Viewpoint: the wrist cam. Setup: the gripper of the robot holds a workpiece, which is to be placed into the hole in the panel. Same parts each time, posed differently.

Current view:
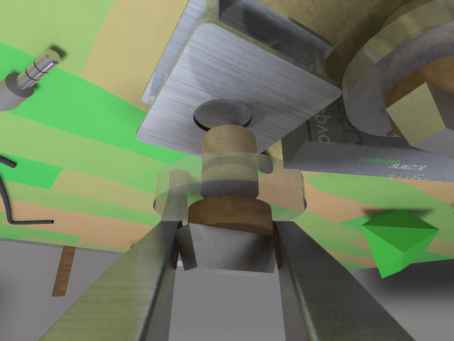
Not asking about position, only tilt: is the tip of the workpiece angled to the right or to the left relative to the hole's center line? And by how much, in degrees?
0°
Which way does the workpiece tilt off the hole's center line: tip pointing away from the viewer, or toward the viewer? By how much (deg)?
0°
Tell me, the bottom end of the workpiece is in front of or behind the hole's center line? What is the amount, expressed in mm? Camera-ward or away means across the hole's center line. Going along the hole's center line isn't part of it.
5.6 mm behind
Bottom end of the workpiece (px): x=229, y=139
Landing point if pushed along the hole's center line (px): x=229, y=125
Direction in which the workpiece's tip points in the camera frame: [0.00, -0.90, 0.44]

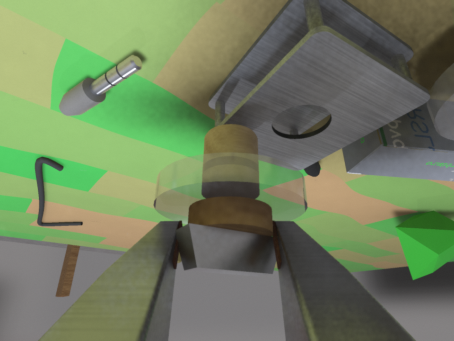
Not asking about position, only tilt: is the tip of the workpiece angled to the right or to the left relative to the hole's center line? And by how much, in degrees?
1° right
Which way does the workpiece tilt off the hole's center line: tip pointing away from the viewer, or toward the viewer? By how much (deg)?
1° toward
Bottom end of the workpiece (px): x=231, y=138
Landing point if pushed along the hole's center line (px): x=230, y=127
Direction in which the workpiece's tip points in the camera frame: [0.01, -0.91, 0.43]
